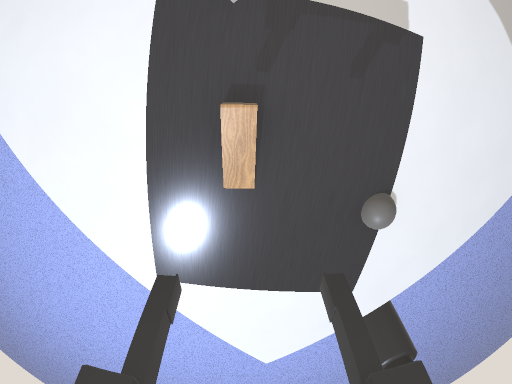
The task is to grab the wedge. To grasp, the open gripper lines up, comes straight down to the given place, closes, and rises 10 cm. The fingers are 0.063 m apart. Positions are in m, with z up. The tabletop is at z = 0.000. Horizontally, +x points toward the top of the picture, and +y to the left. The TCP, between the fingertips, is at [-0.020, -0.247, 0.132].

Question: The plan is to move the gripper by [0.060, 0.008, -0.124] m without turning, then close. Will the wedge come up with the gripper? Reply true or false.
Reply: true
